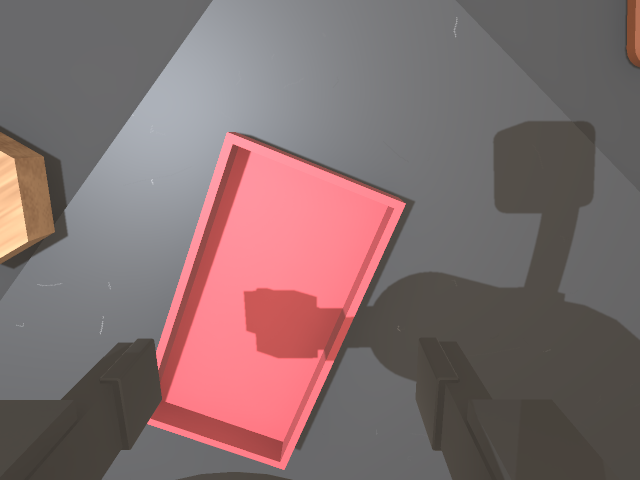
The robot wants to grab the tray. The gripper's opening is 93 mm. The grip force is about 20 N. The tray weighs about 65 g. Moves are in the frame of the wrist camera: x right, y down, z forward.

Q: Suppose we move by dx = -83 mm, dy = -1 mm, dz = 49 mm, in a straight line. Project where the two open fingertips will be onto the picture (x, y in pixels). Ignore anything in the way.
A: [28, 335] and [218, 334]

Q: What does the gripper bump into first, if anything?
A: Nothing

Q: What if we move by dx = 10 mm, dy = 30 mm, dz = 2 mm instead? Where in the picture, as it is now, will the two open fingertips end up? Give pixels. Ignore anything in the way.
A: [187, 449] and [442, 450]

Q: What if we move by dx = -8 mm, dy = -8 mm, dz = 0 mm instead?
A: [137, 347] and [395, 346]

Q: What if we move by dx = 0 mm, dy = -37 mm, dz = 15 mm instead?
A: [173, 265] and [406, 263]

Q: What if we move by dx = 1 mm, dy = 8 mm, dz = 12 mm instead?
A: [174, 381] and [412, 380]

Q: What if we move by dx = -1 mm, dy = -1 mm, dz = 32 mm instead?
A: [187, 343] and [397, 343]

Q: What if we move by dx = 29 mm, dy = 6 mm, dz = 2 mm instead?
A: [240, 383] and [495, 383]

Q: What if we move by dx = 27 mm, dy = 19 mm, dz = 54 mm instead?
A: [256, 373] and [444, 372]
